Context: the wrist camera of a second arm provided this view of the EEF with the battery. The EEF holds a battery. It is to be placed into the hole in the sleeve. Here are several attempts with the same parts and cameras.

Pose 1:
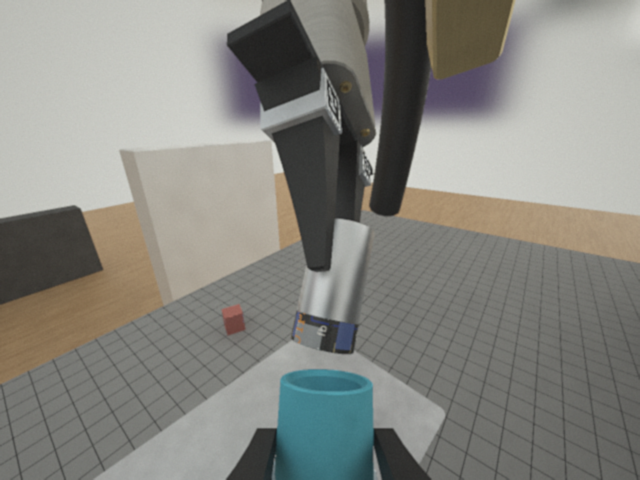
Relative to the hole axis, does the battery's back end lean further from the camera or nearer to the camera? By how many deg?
Nearer, 1°

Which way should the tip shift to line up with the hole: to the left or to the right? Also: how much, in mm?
Right, 2 mm

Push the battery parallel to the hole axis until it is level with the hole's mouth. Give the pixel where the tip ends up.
(320, 376)

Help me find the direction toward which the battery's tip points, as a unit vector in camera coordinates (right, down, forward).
[-0.21, 0.96, -0.20]

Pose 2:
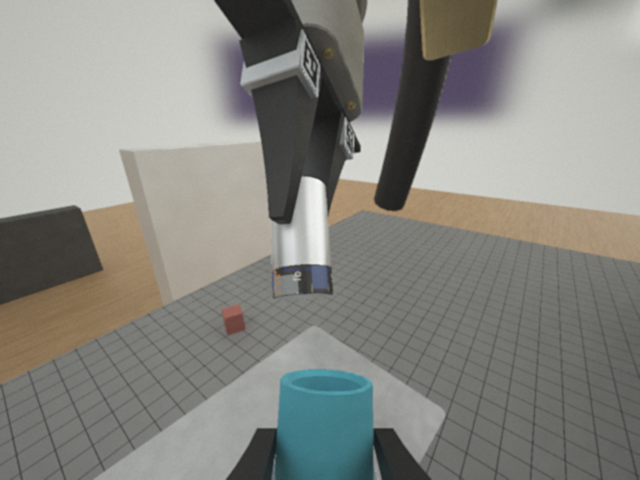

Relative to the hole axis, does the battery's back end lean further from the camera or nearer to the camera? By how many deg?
Further, 3°

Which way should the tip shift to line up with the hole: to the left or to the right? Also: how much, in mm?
Right, 10 mm

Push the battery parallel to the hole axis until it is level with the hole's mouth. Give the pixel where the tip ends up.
(299, 374)

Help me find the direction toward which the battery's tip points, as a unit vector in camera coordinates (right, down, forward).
[0.06, 0.96, -0.28]

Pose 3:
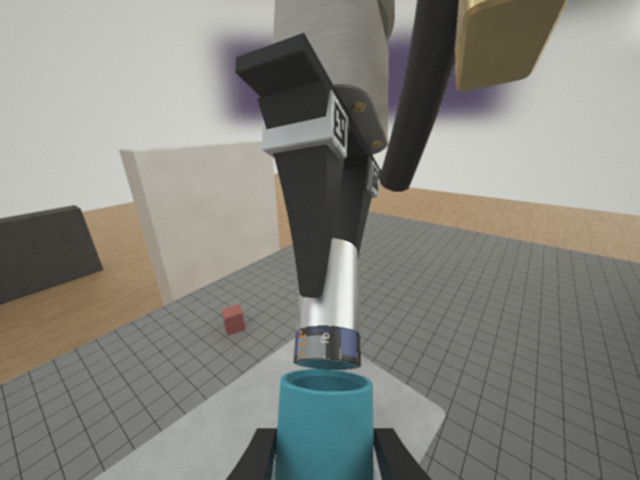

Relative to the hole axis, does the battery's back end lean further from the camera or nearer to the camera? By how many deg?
Further, 19°

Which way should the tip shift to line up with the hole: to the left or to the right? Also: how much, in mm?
0 mm

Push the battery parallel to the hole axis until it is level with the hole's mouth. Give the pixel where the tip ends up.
(326, 379)

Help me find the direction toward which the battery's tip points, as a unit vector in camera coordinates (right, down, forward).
[-0.05, 0.84, -0.54]

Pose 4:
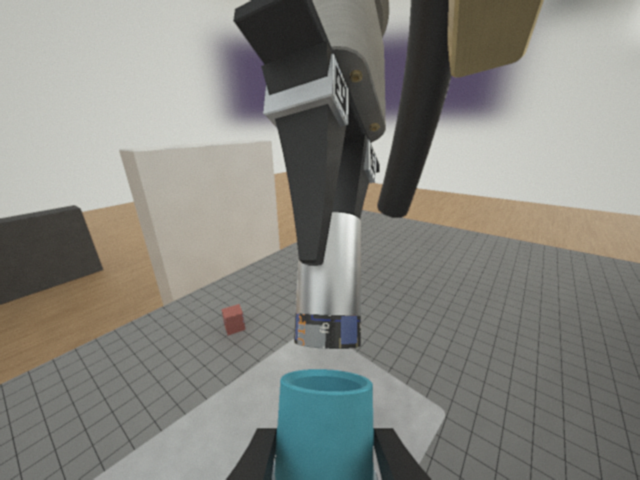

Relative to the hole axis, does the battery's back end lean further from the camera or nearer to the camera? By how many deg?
0°

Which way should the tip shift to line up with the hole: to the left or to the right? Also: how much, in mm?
0 mm

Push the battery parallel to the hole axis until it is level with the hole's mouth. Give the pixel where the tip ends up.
(326, 379)

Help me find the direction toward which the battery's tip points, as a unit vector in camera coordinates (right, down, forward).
[-0.04, 0.97, -0.23]

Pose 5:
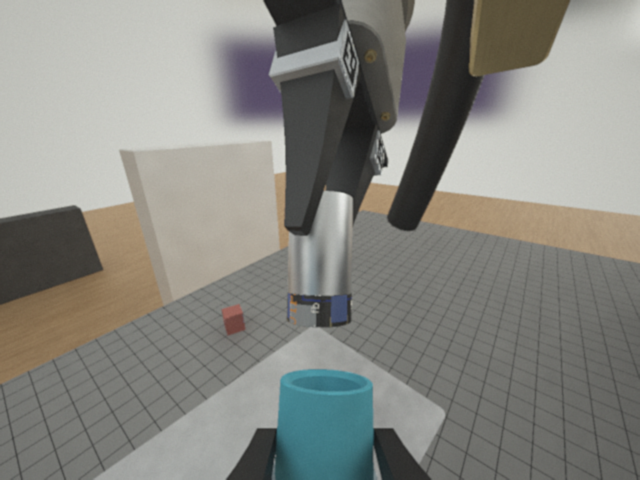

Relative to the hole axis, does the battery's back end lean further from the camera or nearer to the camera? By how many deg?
Nearer, 9°

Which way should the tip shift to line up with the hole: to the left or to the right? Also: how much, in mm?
Right, 4 mm

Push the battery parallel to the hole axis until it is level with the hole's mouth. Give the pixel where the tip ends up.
(317, 377)

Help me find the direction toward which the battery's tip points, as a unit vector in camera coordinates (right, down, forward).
[-0.02, 1.00, -0.08]

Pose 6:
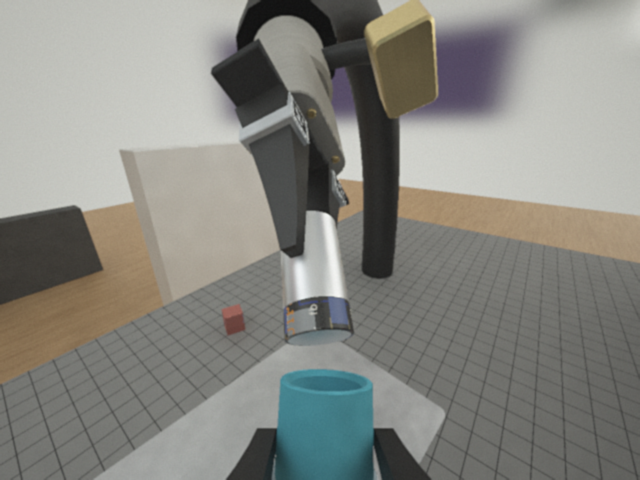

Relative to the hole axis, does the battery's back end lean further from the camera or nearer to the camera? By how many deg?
Further, 18°

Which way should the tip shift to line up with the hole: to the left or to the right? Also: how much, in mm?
Right, 3 mm

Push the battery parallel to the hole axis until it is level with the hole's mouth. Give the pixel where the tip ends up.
(318, 383)

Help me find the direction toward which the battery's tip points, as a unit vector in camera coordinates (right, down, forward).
[0.10, 0.84, -0.53]

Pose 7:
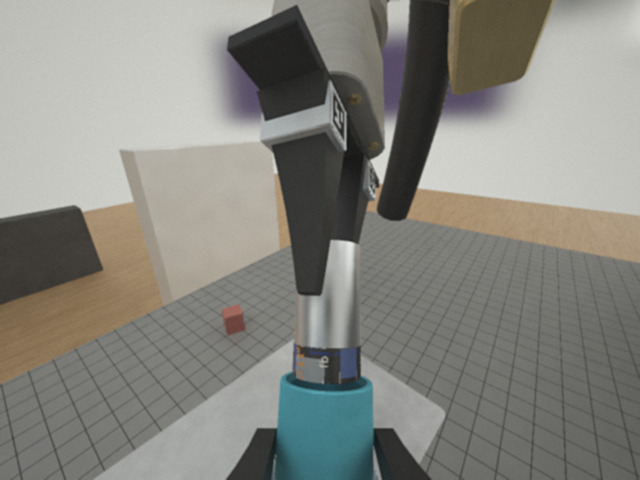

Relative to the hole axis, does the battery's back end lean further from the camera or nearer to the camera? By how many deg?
0°

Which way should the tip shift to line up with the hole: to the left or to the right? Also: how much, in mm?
0 mm

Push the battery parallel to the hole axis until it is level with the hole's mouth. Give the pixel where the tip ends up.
(326, 379)

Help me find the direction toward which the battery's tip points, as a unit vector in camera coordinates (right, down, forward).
[-0.03, 0.97, -0.23]

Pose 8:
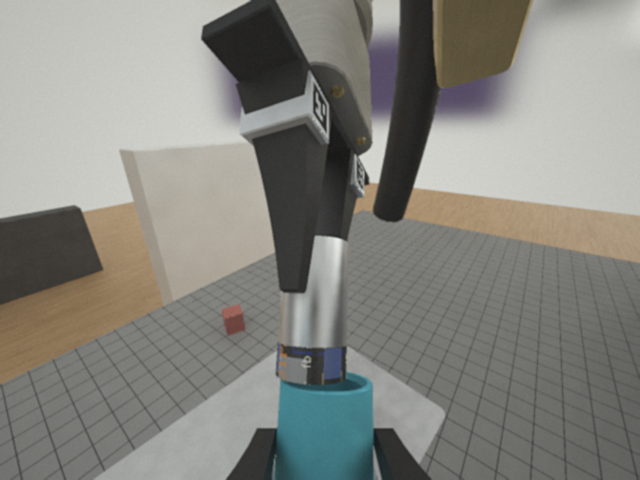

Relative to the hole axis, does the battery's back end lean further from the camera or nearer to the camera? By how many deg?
0°

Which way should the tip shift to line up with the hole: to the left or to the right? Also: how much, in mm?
Right, 6 mm

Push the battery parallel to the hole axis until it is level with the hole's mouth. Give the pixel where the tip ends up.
(310, 380)

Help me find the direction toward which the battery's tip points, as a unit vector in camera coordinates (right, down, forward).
[-0.04, 0.97, -0.23]
